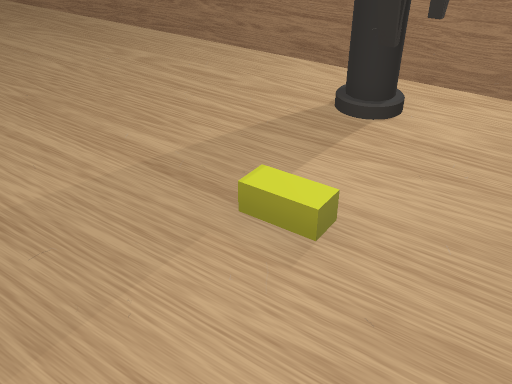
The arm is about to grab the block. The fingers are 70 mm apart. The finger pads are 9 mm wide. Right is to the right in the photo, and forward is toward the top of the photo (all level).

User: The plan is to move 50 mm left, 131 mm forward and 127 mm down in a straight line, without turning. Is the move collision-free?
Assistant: Yes
